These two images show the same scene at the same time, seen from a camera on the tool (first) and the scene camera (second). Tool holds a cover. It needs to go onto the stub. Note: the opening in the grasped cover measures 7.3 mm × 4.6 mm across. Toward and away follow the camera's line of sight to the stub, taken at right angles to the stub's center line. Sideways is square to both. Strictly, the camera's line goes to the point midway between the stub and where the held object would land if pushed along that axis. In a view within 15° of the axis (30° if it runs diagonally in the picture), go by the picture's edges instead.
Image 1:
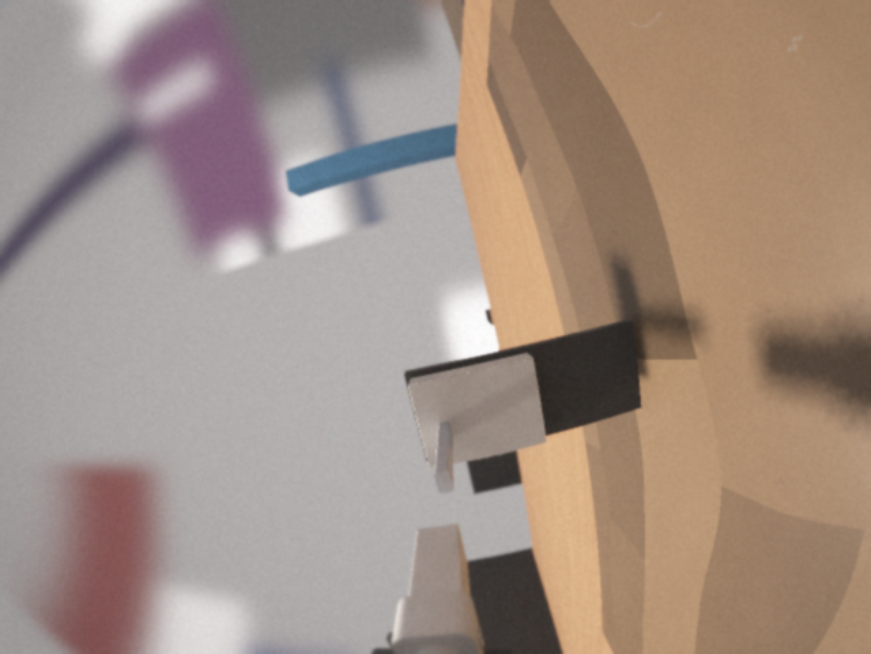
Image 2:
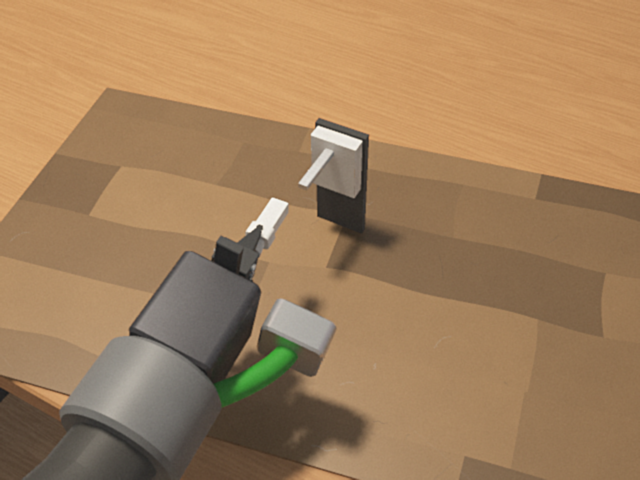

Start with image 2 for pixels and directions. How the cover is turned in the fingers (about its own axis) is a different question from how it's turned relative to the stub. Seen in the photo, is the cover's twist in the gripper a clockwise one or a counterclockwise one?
It's a counterclockwise twist.

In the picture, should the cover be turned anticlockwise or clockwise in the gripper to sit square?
clockwise

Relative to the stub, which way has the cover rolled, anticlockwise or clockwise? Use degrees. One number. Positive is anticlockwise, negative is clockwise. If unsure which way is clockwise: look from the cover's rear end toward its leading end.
-1

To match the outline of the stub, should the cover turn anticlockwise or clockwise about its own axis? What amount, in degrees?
Anticlockwise, 1°
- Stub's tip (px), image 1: (444, 482)
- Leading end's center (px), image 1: (442, 546)
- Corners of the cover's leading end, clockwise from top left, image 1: (416, 528), (458, 522), (467, 562), (428, 567)
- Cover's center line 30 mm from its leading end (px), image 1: (441, 648)
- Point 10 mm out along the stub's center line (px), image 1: (443, 502)
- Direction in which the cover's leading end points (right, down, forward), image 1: [0.00, -0.03, 1.00]
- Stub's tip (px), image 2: (302, 187)
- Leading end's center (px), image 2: (280, 204)
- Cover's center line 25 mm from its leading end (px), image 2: (263, 231)
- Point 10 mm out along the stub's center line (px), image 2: (295, 196)
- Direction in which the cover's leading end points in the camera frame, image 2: [0.42, -0.70, 0.58]
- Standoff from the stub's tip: 22 mm
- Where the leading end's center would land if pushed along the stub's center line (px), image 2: (296, 183)
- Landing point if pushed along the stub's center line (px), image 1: (444, 495)
